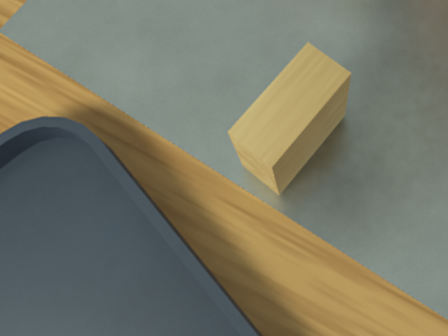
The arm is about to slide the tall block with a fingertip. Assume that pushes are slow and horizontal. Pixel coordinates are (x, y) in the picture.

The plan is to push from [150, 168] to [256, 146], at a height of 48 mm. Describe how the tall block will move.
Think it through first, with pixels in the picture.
In the picture, it goes mostly right.
The center of mass is at [292, 122]. Projected to the push's height, it's at [291, 111].
The push's line passes below the center of mass.
Pushing right, below the center of mass, turns it counterclockwise.
Answer: It slides, and turns counterclockwise by about 10° (seen from above).
